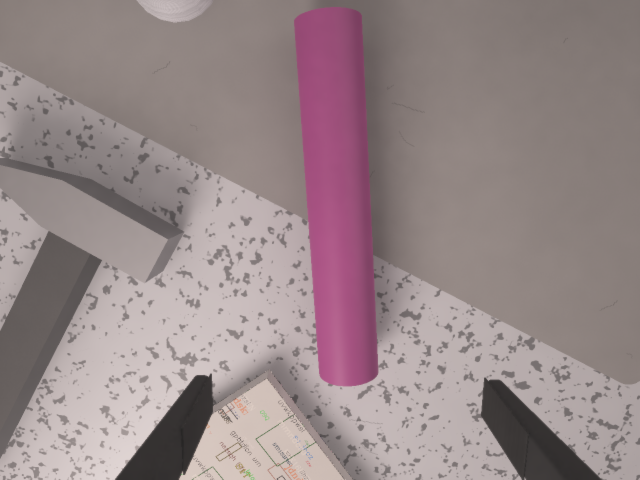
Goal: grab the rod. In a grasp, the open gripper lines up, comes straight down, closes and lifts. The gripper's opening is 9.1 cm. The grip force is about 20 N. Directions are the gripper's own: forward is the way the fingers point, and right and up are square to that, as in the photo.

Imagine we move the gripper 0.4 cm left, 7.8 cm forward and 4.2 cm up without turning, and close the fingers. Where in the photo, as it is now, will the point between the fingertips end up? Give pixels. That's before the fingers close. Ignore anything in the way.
(331, 236)

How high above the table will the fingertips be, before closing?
1.7 cm

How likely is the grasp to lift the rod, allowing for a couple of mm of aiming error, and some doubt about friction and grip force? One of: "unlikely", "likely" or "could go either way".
likely
